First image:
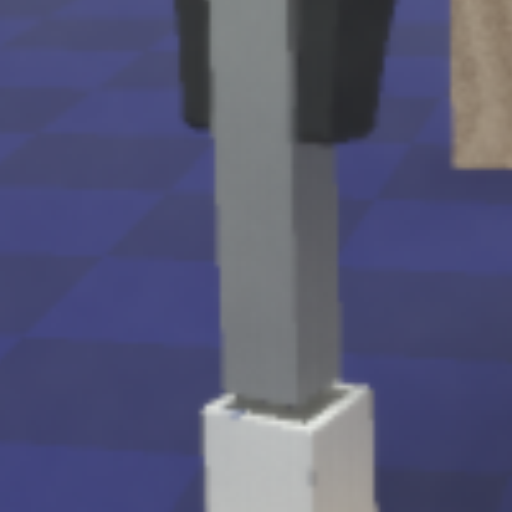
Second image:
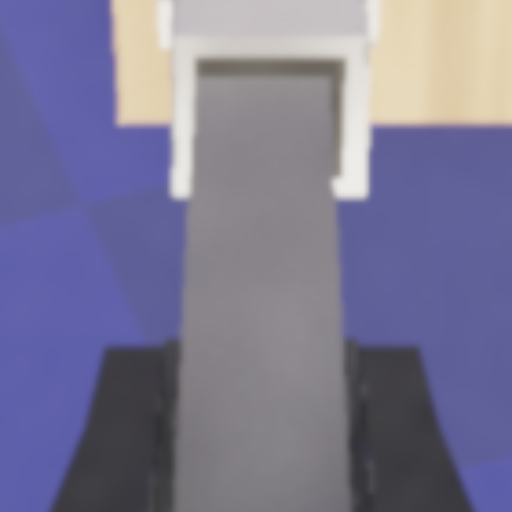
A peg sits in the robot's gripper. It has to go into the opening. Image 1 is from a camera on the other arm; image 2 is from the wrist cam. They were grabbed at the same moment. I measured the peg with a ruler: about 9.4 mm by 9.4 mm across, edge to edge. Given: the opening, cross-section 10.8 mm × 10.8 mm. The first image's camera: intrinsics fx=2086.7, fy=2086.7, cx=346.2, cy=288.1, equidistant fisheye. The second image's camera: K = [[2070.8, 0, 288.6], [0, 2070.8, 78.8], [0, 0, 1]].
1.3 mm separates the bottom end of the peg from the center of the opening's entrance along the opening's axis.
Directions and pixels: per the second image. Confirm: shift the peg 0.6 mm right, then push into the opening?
Yes. It's already straight, so go ahead.
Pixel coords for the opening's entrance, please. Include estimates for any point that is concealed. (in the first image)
(288, 399)
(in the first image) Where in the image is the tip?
(282, 388)
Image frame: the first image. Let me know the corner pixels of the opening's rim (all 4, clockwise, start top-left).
(221, 407), (271, 375), (353, 391), (305, 424)
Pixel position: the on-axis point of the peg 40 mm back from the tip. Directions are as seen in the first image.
(272, 33)
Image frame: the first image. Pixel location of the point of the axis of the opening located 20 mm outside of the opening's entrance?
(282, 226)
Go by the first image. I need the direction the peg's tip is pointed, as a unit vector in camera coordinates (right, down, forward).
[0.02, 0.95, 0.32]
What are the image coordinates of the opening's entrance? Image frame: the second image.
(269, 118)
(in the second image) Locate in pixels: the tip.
(262, 129)
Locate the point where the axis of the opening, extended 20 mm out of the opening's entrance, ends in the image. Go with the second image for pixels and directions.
(271, 301)
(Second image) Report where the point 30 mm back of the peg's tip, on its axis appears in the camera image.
(262, 426)
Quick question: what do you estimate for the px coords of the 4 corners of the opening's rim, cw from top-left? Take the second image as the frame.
(192, 55), (347, 55), (343, 179), (195, 179)
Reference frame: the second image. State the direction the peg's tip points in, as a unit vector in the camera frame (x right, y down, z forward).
[-0.01, -0.56, 0.83]
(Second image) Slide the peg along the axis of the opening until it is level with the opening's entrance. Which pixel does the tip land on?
(262, 119)
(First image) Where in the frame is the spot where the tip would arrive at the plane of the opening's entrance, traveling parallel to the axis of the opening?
(283, 398)
